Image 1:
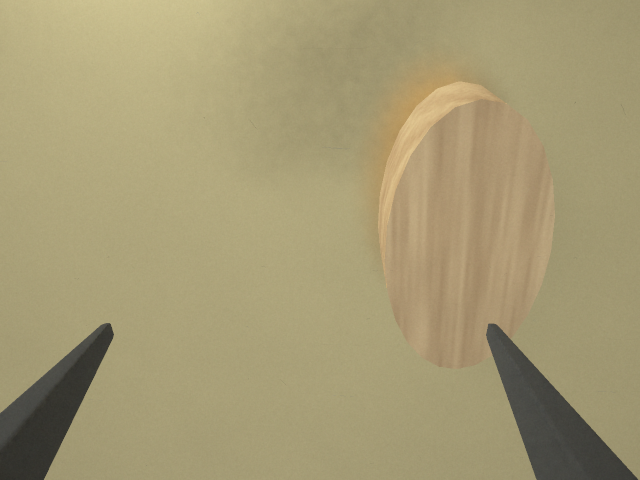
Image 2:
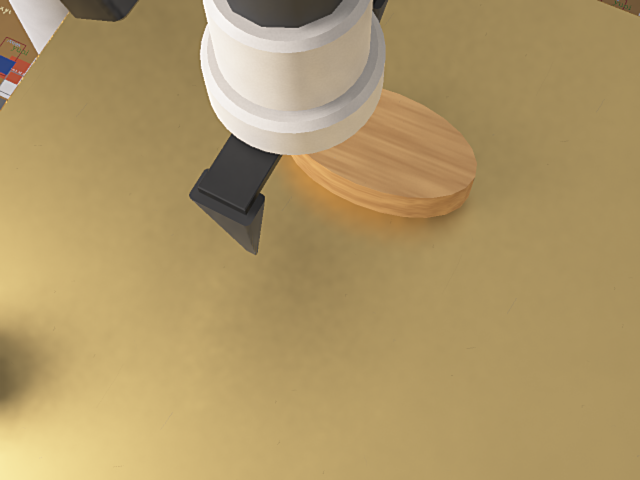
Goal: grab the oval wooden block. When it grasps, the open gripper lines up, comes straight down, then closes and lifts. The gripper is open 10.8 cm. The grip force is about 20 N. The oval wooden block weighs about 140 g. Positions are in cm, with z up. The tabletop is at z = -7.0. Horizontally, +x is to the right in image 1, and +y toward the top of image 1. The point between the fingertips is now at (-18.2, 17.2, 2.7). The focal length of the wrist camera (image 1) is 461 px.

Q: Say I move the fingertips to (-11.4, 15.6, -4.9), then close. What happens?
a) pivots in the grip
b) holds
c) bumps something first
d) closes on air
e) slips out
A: b

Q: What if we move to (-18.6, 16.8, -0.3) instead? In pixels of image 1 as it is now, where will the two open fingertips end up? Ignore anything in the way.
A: (138, 281) and (448, 280)

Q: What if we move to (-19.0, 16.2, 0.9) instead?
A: (119, 315) and (443, 315)
